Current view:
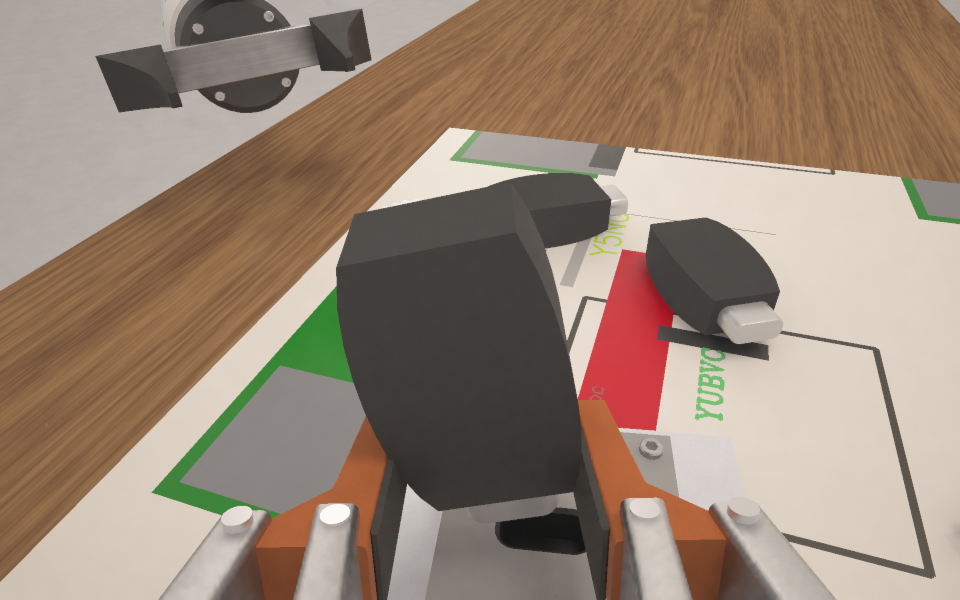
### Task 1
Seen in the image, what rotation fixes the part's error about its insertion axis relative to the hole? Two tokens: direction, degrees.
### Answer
clockwise 8
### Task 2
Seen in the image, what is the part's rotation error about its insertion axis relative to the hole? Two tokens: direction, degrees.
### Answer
anticlockwise 8
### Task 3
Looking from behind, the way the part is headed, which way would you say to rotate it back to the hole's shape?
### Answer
Clockwise.
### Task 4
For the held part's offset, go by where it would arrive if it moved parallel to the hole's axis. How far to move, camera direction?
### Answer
1.3 mm away from the camera.
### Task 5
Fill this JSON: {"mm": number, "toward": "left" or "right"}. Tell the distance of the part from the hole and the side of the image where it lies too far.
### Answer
{"mm": 7.2, "toward": "left"}
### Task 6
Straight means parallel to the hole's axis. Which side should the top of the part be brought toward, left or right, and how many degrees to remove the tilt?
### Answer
Right, 11°
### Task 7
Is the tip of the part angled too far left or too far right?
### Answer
Too far right
